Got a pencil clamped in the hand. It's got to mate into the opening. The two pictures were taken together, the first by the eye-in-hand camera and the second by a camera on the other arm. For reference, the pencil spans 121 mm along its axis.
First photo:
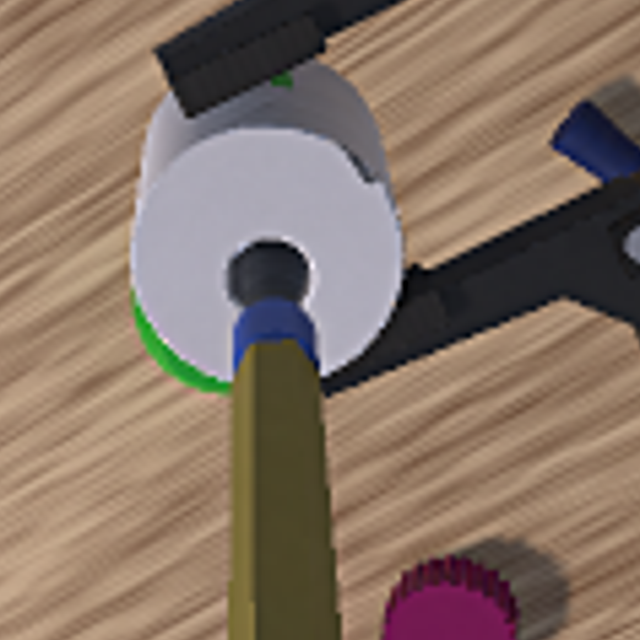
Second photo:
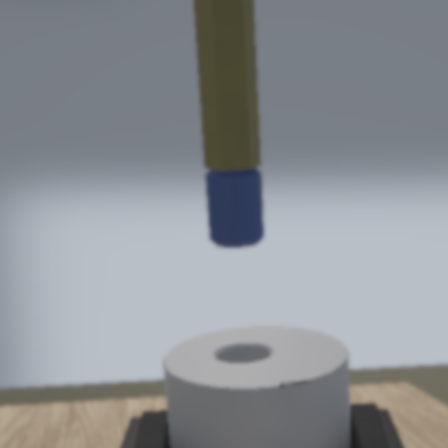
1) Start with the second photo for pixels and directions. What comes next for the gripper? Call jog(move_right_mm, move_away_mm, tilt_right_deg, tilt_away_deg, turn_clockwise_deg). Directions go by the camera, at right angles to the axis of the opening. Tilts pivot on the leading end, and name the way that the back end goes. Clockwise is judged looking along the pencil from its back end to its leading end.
jog(-0.1, 0.2, 0, 0, 0)
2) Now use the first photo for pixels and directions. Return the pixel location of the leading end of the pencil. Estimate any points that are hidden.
[274, 335]
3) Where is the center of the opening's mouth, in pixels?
[270, 279]
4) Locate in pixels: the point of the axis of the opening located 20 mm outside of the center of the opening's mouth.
[273, 341]
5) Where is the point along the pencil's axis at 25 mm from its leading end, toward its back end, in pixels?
[277, 424]
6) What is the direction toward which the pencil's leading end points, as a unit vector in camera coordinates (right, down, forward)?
[-0.05, -0.48, 0.88]
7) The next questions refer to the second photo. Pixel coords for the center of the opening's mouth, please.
[243, 352]
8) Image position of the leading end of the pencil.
[237, 243]
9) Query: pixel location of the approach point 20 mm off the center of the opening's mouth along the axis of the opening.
[236, 235]
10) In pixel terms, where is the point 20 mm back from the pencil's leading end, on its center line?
[230, 114]
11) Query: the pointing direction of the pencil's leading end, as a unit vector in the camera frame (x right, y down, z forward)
[0.04, 0.94, 0.33]
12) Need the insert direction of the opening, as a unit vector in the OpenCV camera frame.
[0.04, 0.94, 0.33]
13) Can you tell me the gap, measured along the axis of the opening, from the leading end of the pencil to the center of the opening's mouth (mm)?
18.6 mm
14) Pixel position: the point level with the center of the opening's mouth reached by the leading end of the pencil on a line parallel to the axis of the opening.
[243, 353]
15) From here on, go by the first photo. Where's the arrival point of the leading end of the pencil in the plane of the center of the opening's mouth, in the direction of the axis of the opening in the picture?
[272, 278]
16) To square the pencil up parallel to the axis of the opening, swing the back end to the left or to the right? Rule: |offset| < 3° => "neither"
neither
